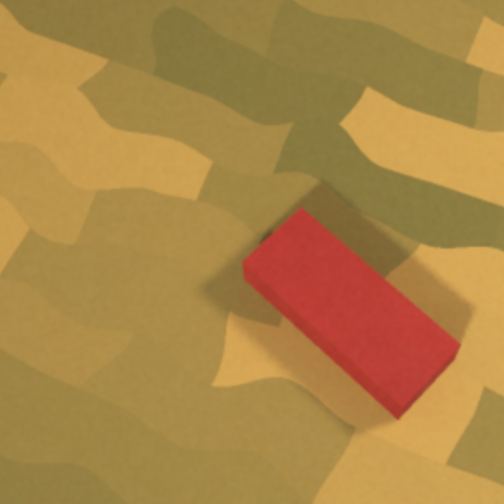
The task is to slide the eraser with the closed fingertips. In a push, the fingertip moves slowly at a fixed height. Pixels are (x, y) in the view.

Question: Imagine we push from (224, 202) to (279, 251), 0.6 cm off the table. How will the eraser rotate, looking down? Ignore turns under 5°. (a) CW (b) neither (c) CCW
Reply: b
